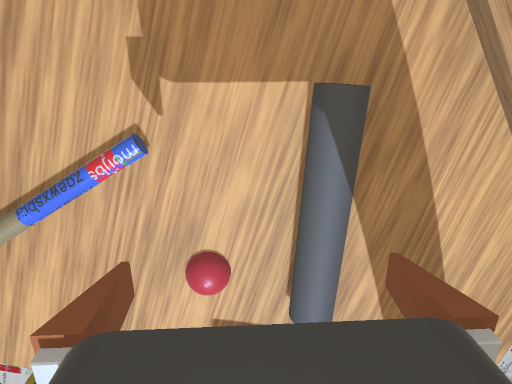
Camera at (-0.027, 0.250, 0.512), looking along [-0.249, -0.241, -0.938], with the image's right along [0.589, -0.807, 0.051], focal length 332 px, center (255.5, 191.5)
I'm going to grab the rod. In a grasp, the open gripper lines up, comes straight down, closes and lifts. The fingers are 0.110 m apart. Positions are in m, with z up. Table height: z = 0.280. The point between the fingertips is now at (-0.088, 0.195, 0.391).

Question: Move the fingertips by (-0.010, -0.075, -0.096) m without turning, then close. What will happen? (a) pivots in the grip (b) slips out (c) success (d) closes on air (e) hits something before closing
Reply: c

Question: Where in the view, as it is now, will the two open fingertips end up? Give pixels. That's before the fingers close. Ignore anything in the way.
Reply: (252, 261) and (395, 256)

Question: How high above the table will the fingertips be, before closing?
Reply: 0.014 m

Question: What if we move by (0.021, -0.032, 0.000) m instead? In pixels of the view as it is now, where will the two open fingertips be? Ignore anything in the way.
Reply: (223, 278) and (471, 269)

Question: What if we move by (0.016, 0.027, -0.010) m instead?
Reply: (100, 207) and (357, 200)

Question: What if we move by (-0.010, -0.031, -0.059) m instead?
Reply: (197, 257) and (372, 251)

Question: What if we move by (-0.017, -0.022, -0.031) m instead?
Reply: (169, 287) and (370, 279)

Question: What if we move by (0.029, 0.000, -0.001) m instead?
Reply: (168, 226) and (434, 218)

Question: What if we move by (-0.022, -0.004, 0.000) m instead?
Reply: (114, 317) and (358, 307)

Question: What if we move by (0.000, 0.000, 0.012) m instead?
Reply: (123, 295) and (399, 285)
